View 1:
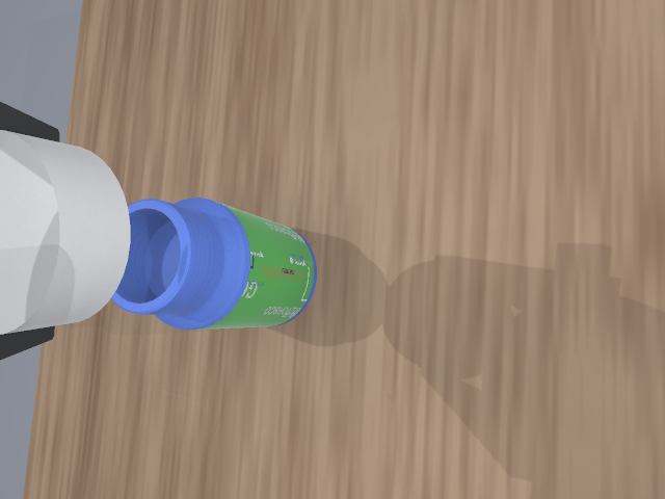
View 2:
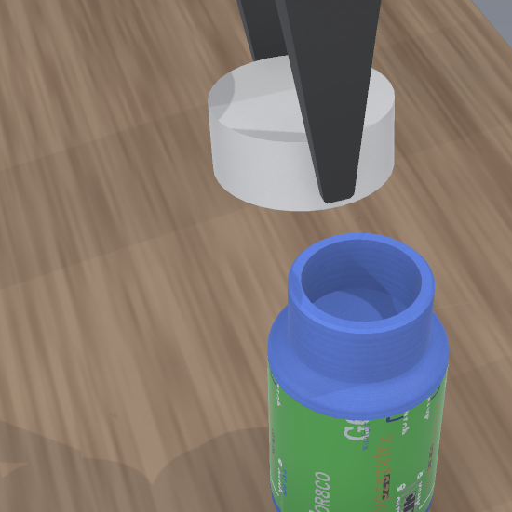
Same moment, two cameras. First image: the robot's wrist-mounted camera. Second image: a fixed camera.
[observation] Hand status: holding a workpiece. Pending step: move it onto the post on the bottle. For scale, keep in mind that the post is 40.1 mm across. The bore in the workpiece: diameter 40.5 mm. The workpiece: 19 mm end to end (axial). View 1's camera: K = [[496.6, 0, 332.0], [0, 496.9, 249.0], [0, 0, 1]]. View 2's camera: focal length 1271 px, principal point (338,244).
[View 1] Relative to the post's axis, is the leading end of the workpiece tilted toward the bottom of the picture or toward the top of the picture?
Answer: Up
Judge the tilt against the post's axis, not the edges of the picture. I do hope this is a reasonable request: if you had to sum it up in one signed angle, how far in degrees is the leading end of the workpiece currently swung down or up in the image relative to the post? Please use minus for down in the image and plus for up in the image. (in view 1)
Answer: +7°
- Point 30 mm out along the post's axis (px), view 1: (65,243)
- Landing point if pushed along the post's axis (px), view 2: (303,294)
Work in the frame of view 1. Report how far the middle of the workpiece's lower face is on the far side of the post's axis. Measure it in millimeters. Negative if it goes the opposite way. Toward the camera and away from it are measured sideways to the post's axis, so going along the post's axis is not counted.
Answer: -16.7
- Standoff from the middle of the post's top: 44.3 mm
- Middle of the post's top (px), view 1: (141,255)
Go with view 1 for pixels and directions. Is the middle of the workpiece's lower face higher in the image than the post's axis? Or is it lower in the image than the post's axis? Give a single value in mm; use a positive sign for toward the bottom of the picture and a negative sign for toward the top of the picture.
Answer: -2.4
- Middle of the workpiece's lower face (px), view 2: (303,163)
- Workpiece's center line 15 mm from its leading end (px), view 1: (3,232)
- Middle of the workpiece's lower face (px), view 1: (63,234)
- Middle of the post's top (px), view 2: (361,279)
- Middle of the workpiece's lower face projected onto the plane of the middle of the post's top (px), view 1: (181,254)
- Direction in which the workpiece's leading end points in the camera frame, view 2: [0.02, 0.82, 0.57]
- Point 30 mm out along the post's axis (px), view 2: (365,193)
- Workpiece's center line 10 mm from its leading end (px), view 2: (302,127)
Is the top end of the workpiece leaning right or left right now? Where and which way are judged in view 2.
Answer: Left
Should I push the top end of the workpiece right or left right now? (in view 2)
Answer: Right
